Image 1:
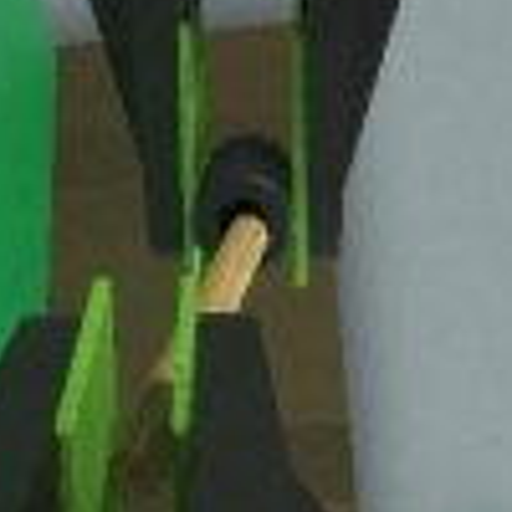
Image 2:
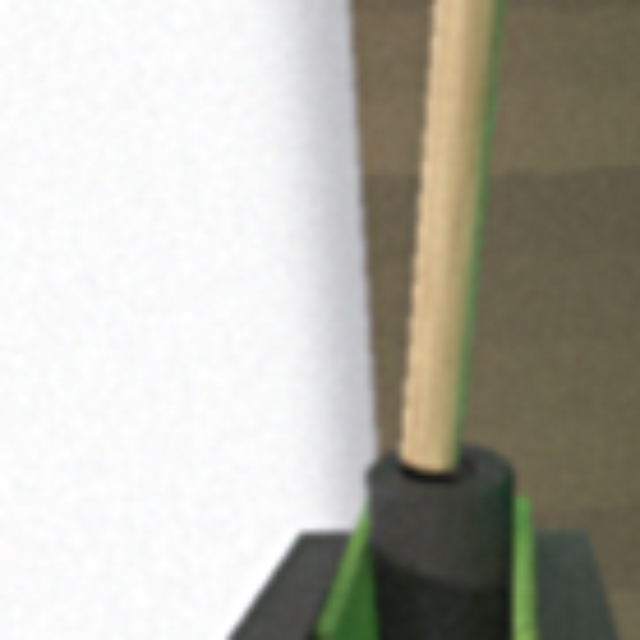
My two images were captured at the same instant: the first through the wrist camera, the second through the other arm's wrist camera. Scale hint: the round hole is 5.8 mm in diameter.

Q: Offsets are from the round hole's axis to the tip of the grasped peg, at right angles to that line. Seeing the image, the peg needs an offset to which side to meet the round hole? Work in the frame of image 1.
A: The left

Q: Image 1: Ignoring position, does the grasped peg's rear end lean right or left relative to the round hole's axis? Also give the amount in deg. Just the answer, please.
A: Left, 6°

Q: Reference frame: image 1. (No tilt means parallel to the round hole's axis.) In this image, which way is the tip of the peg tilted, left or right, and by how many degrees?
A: Right, 6 degrees
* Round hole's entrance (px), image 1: (242, 226)
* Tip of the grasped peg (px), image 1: (248, 235)
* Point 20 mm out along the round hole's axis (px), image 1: (235, 282)
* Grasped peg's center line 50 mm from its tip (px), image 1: (151, 433)
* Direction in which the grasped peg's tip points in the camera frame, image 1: [0.15, -0.43, 0.89]
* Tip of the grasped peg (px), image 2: (431, 458)
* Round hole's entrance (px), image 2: (439, 467)
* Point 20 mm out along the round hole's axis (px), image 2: (429, 184)
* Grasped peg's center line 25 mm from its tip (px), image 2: (462, 93)
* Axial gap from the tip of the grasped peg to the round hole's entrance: 0 mm
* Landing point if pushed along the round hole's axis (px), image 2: (431, 463)
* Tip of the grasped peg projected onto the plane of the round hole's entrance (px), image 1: (248, 234)

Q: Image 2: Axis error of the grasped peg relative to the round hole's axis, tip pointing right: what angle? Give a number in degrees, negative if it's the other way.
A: -7

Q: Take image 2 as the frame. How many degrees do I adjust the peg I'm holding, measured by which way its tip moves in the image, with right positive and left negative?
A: 7°
